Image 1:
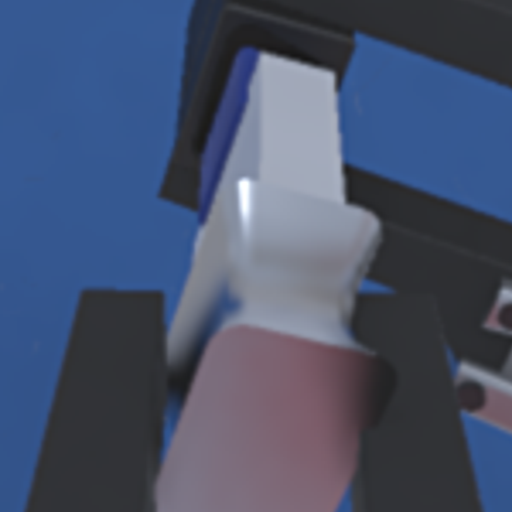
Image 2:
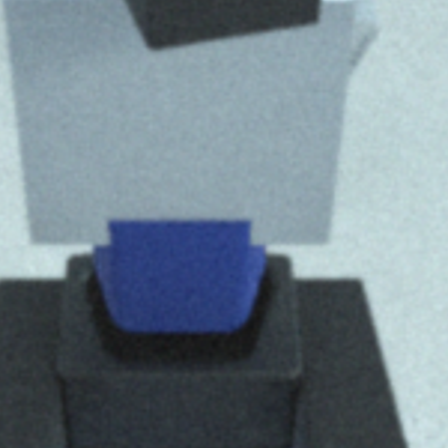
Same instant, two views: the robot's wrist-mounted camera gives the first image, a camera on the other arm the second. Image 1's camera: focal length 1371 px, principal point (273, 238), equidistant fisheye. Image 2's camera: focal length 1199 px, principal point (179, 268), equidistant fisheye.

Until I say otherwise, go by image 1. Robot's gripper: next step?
It's lined up and straight, so slide it straight in.
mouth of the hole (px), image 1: (262, 105)
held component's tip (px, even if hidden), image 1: (261, 114)
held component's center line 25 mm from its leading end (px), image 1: (260, 234)
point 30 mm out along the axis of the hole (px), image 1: (261, 250)
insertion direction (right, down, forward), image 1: [0.00, -0.58, 0.81]
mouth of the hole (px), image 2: (179, 309)
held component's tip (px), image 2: (179, 293)
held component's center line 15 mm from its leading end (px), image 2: (179, 177)
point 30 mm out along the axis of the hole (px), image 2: (179, 63)
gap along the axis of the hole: 2.4 mm
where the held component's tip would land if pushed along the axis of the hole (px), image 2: (179, 309)
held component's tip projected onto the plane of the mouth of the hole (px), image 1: (261, 104)
